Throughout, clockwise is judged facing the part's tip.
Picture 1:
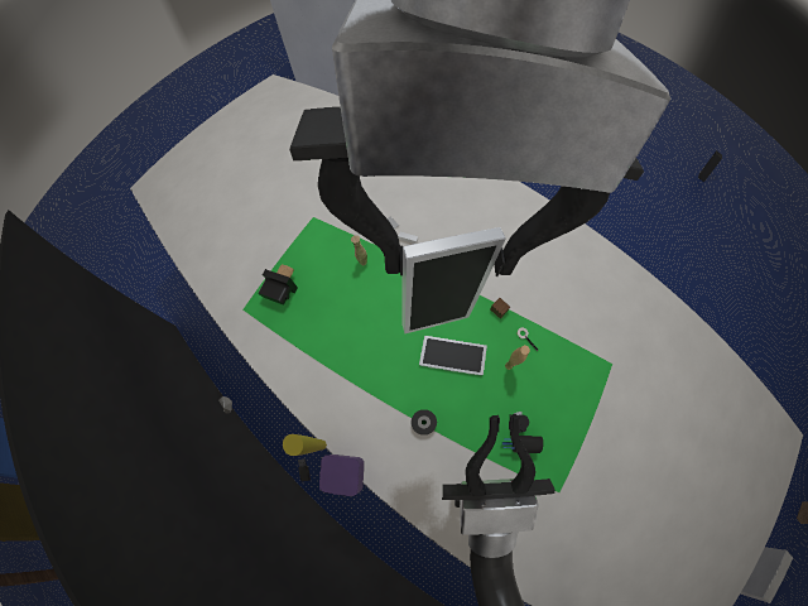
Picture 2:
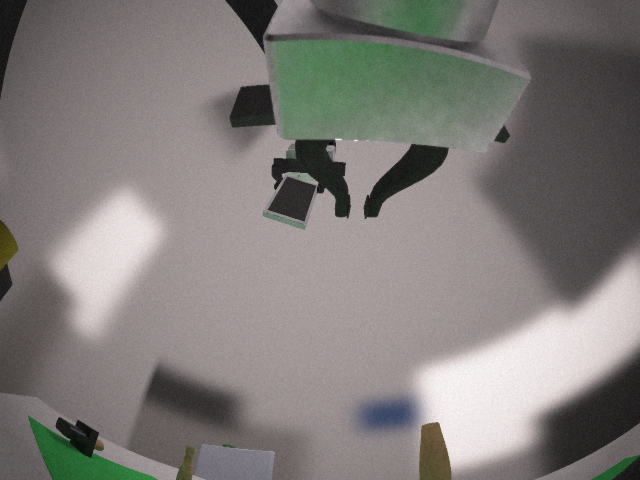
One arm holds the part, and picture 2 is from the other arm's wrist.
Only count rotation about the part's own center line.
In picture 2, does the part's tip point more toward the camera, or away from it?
Toward
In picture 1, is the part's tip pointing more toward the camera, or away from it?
Away
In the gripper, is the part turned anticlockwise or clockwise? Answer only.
Clockwise
